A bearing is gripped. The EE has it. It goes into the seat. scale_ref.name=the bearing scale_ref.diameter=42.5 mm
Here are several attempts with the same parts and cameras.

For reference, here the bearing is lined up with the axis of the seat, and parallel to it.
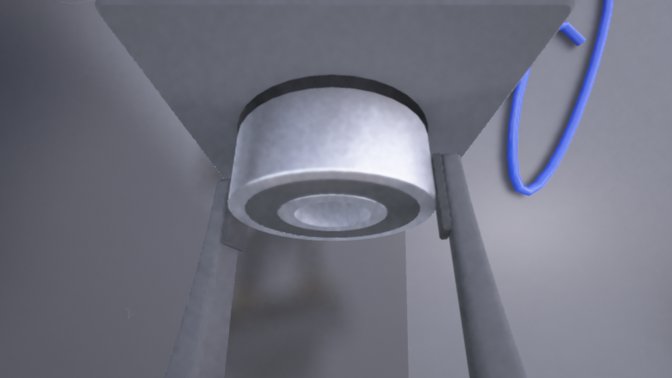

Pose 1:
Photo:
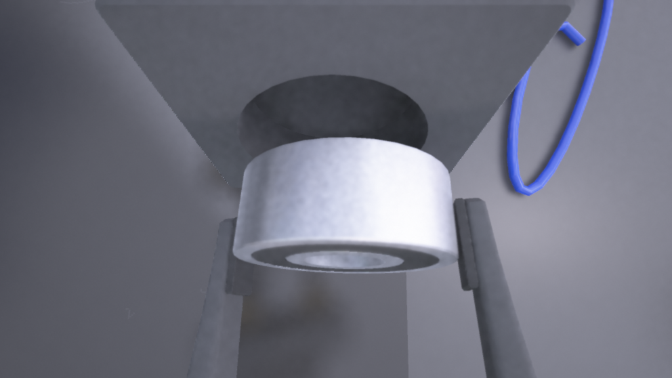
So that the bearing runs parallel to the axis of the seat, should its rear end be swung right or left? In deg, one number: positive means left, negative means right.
-2
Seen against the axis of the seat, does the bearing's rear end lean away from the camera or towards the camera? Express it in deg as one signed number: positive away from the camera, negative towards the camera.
+3
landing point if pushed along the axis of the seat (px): x=344, y=140
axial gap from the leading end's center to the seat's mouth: 12.2 mm

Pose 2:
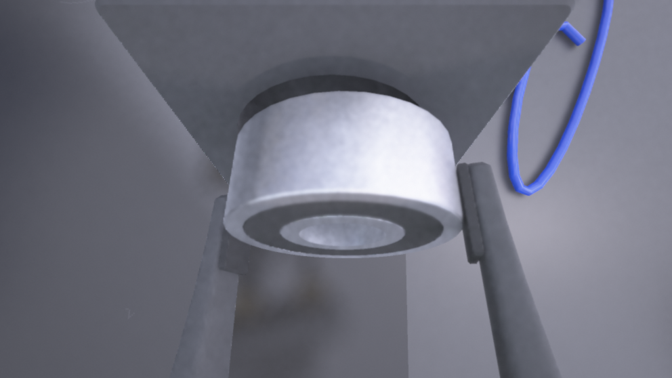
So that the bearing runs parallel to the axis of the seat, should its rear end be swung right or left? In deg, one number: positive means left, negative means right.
-1
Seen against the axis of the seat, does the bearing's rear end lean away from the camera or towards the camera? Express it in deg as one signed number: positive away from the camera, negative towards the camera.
0
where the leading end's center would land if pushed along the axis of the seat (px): x=342, y=128
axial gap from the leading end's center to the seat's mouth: 8.4 mm

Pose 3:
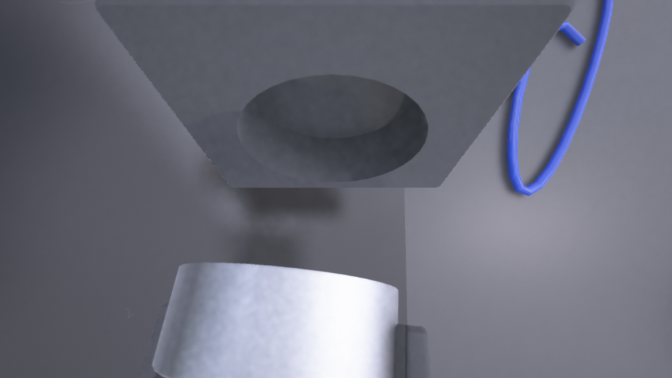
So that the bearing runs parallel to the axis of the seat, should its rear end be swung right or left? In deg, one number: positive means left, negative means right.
-5
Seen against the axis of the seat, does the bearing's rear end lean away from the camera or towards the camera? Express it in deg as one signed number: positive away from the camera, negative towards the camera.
+2
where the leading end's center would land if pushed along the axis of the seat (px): x=299, y=149
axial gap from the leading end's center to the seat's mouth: 31.3 mm

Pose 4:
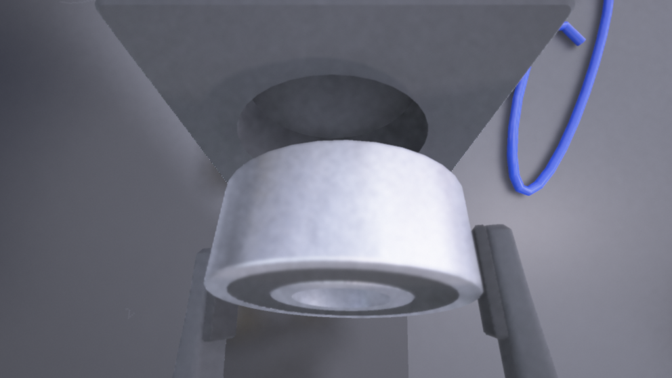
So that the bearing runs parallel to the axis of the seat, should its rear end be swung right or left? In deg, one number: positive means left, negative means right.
-2
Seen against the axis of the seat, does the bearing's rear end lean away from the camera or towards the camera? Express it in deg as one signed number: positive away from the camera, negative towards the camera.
-6
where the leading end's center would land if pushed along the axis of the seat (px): x=342, y=124
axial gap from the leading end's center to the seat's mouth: 20.0 mm

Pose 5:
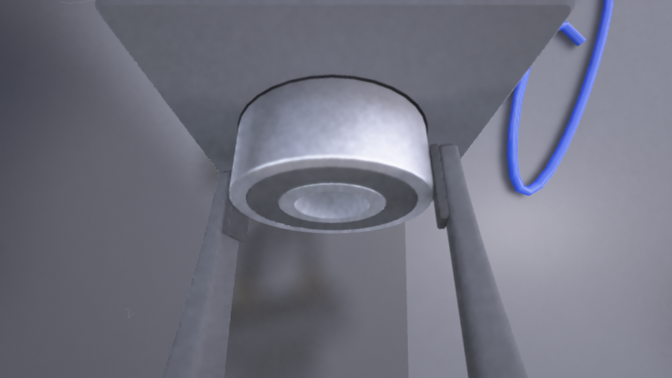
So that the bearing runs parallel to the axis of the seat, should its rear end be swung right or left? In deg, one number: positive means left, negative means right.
0
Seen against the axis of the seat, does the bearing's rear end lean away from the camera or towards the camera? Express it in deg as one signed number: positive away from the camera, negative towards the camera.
0
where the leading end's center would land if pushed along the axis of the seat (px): x=332, y=143
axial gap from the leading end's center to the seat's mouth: 0.2 mm

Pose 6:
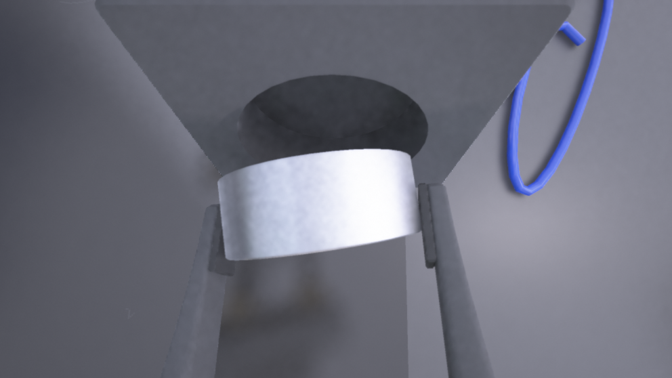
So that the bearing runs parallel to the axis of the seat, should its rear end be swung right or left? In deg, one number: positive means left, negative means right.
+9
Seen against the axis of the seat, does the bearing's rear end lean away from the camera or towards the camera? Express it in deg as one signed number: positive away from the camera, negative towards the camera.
+18
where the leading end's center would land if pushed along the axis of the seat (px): x=317, y=145
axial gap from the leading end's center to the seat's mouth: 7.6 mm

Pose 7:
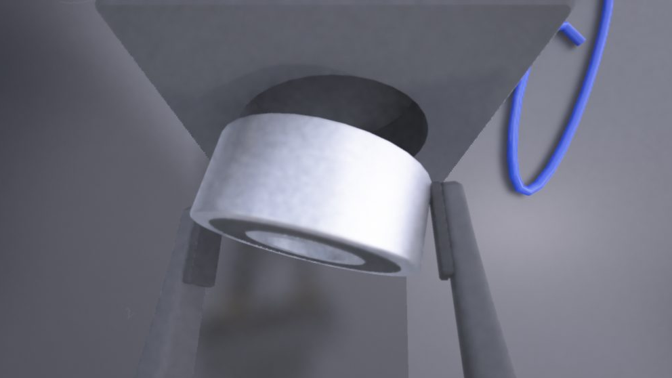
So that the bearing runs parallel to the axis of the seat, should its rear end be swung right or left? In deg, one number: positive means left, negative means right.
-13
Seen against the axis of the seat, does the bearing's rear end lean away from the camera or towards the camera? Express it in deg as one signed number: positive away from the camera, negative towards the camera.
+4
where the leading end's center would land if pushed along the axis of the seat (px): x=325, y=130
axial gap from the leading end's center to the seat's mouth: 11.0 mm
